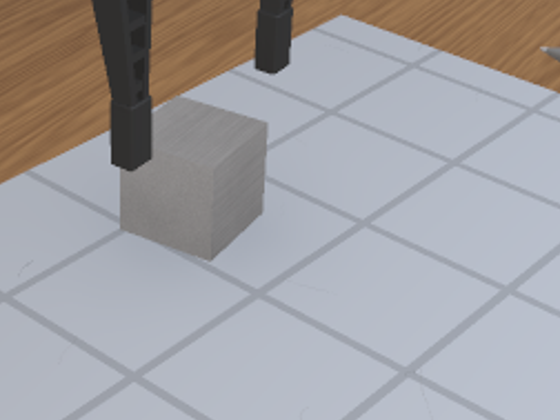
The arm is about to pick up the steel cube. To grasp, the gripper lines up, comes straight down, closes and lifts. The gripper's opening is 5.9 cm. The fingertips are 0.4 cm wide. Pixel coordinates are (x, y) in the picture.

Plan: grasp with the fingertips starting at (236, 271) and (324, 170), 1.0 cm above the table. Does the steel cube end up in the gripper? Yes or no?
No
